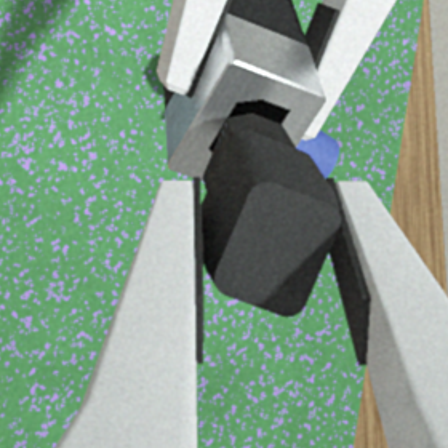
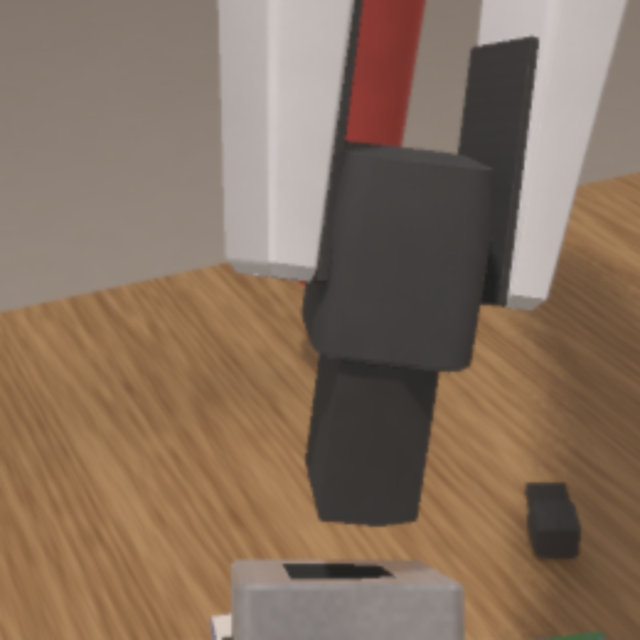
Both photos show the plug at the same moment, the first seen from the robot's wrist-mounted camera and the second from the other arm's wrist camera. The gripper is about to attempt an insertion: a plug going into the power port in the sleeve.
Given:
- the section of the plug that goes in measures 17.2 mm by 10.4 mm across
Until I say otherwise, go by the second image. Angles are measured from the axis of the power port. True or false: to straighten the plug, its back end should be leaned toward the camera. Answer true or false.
false
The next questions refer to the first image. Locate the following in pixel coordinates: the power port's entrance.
(246, 134)
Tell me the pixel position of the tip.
(239, 156)
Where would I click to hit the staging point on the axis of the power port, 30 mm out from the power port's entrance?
(268, 253)
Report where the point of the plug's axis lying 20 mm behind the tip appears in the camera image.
(258, 201)
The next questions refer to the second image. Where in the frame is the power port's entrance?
(336, 570)
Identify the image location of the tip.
(359, 496)
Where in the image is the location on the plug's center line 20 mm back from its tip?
(385, 312)
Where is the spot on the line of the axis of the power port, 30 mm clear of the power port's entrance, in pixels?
(333, 286)
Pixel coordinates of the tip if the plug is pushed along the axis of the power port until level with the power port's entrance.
(360, 570)
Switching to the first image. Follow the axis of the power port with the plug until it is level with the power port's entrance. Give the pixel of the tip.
(235, 130)
